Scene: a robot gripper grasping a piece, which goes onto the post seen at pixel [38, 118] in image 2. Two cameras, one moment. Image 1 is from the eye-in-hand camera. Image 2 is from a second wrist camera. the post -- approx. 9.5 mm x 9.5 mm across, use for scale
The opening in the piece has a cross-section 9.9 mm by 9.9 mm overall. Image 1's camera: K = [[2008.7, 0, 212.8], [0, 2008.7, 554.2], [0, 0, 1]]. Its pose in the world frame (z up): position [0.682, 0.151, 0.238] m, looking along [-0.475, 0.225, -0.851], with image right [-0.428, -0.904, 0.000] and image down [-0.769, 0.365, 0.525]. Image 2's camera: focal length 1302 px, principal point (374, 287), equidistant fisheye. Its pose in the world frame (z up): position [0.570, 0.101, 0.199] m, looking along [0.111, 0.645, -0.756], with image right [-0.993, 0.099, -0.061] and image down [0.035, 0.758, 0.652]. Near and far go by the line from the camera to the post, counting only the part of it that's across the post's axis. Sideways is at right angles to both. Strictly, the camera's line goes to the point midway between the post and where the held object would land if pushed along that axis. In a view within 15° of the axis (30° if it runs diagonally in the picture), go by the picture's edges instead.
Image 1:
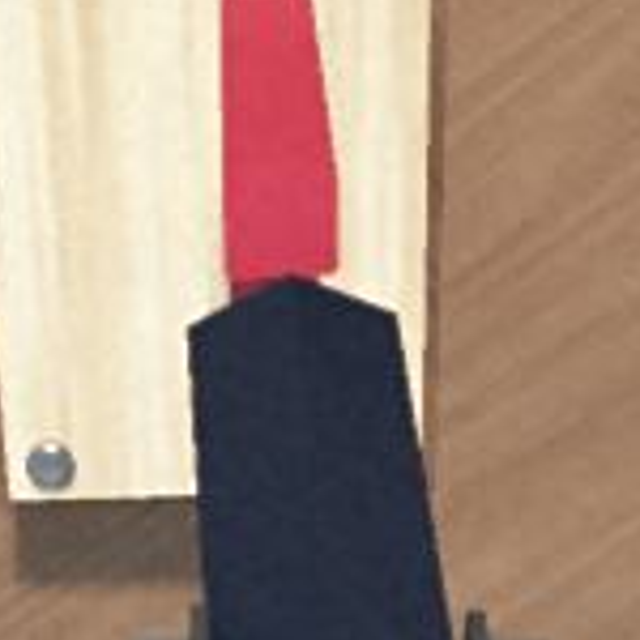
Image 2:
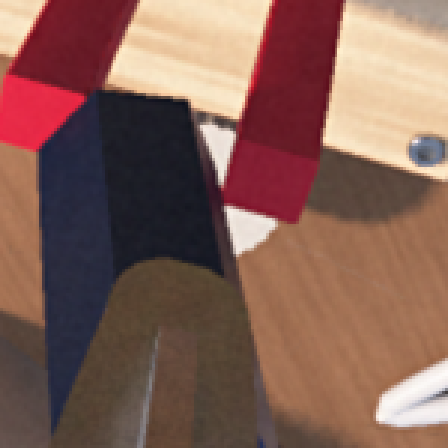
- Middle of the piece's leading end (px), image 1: (292, 362)
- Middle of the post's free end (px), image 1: (280, 224)
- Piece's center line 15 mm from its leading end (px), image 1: (306, 490)
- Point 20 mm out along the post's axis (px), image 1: (288, 328)
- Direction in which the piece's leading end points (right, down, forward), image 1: [-0.05, -0.74, 0.67]
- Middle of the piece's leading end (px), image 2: (127, 157)
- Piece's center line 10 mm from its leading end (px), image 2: (134, 214)
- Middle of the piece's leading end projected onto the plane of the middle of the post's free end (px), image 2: (133, 140)
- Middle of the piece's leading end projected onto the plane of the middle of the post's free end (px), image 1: (290, 345)

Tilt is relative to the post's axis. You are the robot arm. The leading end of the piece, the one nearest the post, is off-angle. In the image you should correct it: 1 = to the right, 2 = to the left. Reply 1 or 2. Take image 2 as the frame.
1

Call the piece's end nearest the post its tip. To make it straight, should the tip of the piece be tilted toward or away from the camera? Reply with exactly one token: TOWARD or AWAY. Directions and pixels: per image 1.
AWAY

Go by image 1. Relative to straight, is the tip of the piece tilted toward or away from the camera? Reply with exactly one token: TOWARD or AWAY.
TOWARD
